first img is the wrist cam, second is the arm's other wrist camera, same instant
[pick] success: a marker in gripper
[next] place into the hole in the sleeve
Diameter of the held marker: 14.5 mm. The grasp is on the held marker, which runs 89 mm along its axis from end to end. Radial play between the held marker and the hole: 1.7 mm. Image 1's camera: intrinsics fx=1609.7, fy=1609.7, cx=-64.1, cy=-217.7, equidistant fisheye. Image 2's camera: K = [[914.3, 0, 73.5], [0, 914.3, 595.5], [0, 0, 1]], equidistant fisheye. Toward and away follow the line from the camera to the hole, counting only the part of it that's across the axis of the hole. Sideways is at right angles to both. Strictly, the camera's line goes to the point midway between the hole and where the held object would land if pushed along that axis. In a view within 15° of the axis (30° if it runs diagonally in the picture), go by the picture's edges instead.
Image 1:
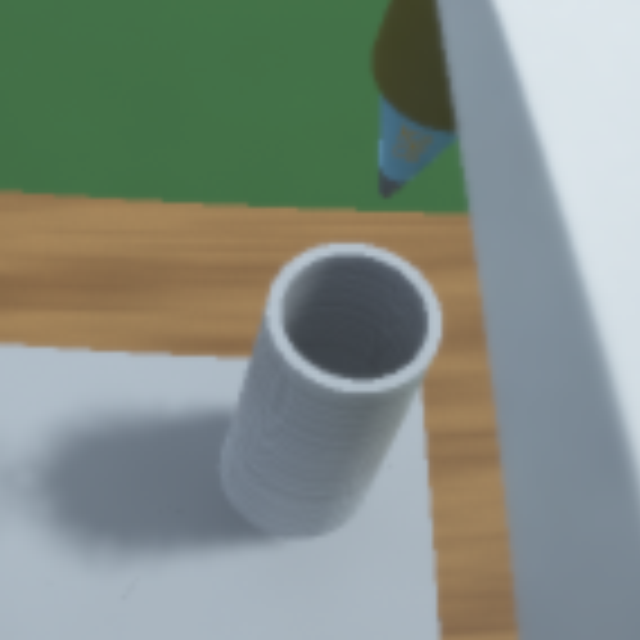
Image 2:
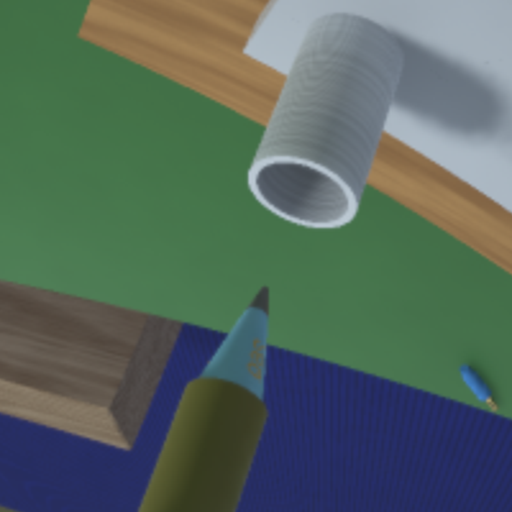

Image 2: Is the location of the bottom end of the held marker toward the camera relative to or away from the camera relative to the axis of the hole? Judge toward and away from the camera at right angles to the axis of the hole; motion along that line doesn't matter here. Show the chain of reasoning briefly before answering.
Image 2: leading end at (265, 288), hole at (302, 193)
Image 1: leading end at (385, 192), hole at (355, 315)
Let g be the gap along the axis, d the offset away from image 2's camera, and s the offset to the right in image 2
s ≈ -0.2 mm
In image 2 it looks 18.8 mm out along the axis: 0.82 g + 0.57 d = 18.8
In image 1 it looks -1.5 mm across the axis (right is positive): -0.57 d - 0.82 s = -1.5
Solving: g = 20.9 mm, d = 2.9 mm
Answer: Away

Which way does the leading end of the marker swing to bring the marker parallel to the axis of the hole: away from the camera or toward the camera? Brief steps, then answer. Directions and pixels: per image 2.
If it were straight, the marker would be seen about 62° from end-on
It's seen about 53° from end-on
Its rear end leans 62 - 53 = 9° toward the camera, so its leading end points away from the camera
Answer: Toward

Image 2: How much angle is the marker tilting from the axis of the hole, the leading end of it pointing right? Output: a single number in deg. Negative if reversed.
-1

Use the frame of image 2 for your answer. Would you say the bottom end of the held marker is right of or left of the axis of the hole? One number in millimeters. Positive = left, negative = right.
0.2

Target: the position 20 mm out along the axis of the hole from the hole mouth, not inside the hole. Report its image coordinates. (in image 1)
(390, 217)

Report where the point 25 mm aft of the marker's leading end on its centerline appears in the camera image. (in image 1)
(442, 70)

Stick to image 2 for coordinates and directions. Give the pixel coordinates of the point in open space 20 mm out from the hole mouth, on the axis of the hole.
(270, 278)

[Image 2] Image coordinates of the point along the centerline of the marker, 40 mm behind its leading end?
(199, 476)

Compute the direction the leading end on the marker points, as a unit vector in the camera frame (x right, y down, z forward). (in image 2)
[0.35, -0.90, 0.25]

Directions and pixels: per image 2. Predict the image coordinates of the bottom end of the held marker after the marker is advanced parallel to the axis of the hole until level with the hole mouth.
(298, 200)

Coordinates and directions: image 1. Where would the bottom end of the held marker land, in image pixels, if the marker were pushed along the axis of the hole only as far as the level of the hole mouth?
(349, 295)

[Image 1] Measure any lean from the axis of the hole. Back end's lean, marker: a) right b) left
a

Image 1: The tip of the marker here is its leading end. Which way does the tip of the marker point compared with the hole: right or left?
Left

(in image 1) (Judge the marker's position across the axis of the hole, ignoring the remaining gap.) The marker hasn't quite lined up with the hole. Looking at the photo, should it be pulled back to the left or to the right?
It should be pulled back to the right.

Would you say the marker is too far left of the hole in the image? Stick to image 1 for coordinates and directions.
Yes
